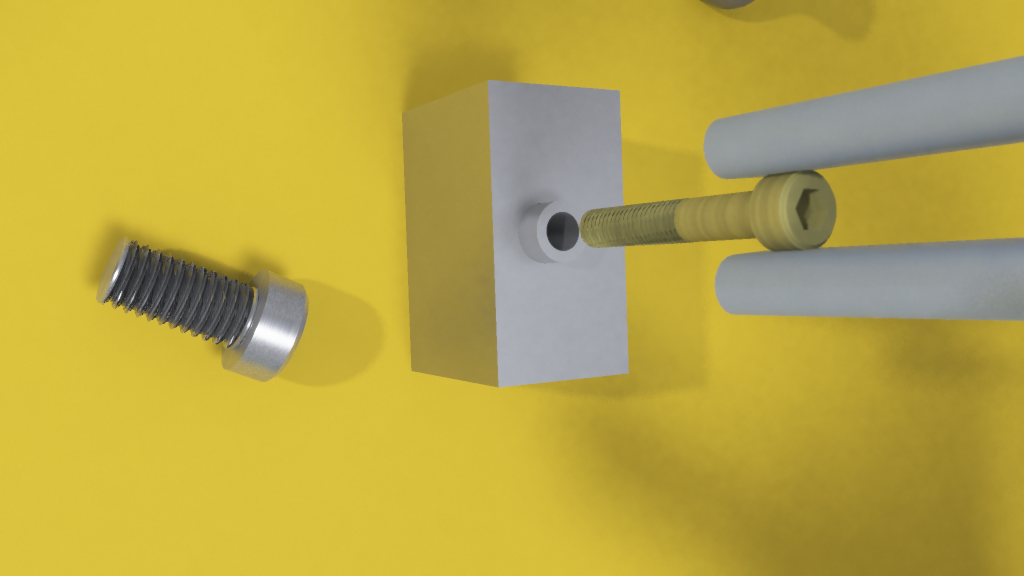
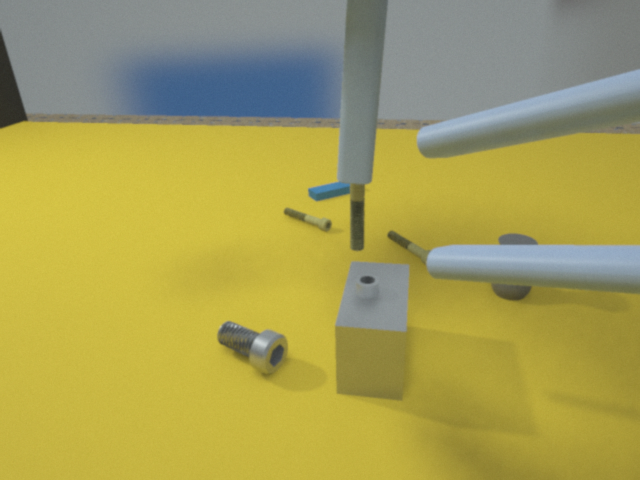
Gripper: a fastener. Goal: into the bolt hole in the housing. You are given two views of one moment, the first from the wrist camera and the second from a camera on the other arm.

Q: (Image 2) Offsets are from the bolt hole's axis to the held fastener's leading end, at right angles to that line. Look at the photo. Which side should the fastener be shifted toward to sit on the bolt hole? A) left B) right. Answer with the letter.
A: B
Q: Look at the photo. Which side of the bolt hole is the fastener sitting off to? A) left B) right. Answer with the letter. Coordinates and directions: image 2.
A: A
